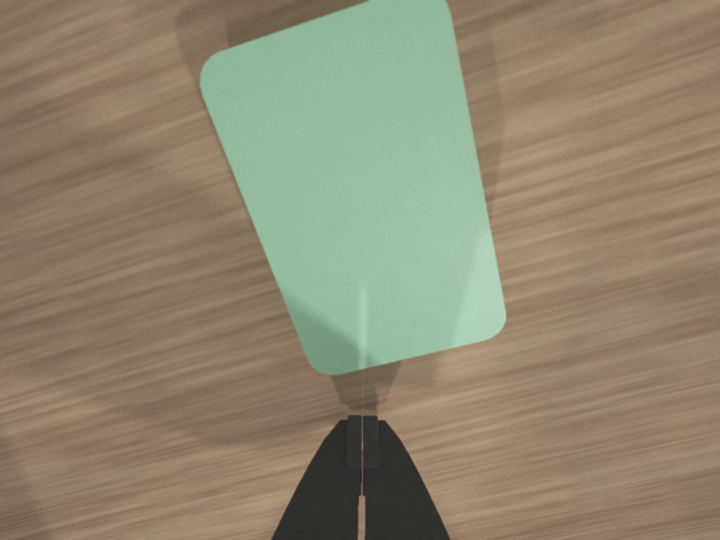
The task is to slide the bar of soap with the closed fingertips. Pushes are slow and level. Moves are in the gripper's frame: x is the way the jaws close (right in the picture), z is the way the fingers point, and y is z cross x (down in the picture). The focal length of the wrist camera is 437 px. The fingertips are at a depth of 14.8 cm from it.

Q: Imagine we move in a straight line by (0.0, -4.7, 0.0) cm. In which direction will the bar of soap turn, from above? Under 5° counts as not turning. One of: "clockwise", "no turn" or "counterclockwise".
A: no turn
